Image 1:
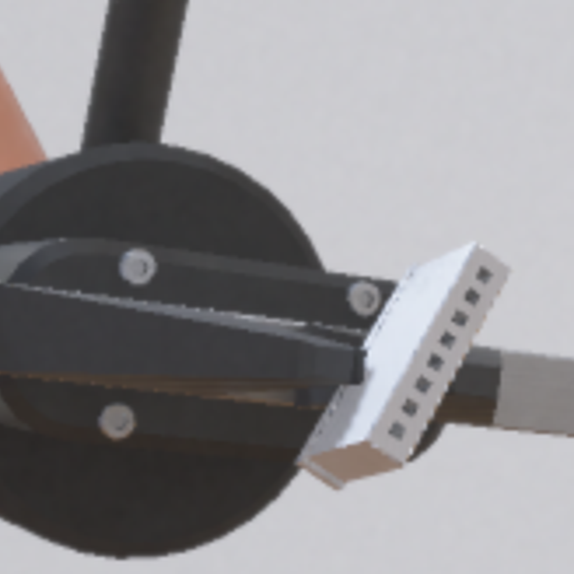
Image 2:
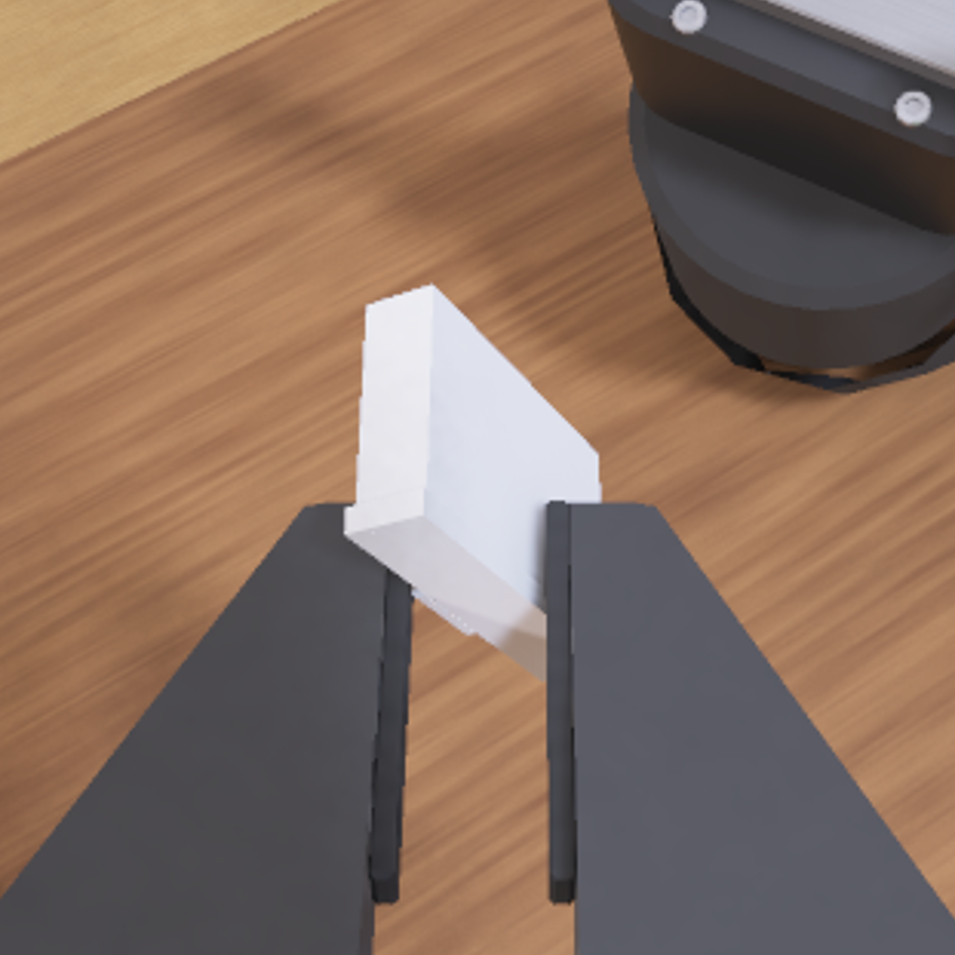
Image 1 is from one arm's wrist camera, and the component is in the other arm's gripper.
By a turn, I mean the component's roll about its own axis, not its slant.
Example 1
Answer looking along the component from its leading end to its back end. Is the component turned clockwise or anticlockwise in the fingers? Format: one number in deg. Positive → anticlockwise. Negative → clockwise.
-28
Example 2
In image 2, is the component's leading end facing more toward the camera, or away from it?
Away
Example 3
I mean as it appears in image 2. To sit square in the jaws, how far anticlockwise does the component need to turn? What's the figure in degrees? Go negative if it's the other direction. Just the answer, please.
-28
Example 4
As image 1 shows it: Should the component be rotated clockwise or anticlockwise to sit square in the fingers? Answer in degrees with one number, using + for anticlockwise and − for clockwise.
28
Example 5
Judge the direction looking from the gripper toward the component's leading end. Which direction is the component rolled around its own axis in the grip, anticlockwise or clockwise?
Anticlockwise
